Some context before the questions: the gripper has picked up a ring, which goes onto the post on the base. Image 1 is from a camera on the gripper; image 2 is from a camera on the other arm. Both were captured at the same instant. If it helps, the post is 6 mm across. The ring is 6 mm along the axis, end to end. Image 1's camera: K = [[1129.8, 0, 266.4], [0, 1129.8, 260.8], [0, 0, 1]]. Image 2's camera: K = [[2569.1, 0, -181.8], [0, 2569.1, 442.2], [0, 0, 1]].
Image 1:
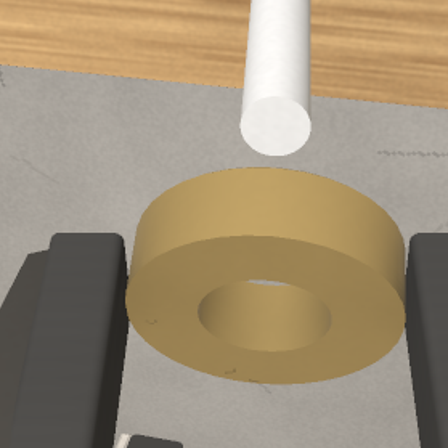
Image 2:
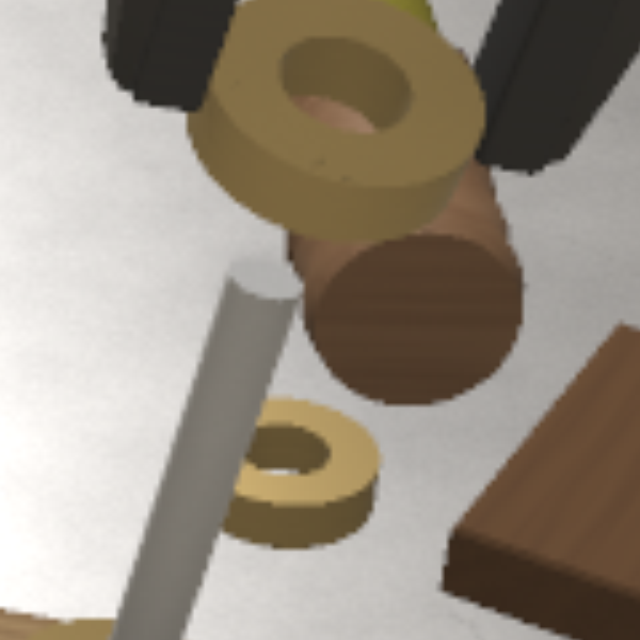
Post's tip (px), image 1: (275, 126)
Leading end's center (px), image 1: (270, 249)
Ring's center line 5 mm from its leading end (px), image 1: (265, 304)
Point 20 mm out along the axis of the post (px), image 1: (268, 279)
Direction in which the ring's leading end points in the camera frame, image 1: [0.07, -0.82, 0.56]
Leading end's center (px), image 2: (321, 143)
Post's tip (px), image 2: (266, 278)
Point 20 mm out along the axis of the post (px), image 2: (341, 52)
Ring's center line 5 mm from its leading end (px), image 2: (341, 95)
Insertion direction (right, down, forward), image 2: [-0.18, 0.80, 0.57]
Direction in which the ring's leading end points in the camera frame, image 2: [-0.14, 0.62, 0.77]
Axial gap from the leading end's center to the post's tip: 13.6 mm
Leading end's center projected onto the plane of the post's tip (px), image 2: (270, 295)
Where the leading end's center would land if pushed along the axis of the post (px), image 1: (274, 150)

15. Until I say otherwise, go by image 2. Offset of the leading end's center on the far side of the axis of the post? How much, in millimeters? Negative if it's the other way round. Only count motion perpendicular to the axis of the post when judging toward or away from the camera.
-2.4

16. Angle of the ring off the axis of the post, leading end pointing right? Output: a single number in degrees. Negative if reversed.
-3

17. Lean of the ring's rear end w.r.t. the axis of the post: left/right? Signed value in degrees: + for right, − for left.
3

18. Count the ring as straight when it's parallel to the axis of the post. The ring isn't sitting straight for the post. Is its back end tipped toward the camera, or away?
Toward

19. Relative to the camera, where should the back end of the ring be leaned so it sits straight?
Away from the camera
